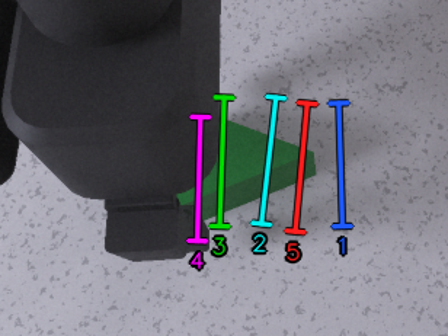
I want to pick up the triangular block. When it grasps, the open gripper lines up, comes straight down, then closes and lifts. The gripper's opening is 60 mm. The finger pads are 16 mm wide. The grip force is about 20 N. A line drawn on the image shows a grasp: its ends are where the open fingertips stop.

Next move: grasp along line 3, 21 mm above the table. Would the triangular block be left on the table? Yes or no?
No
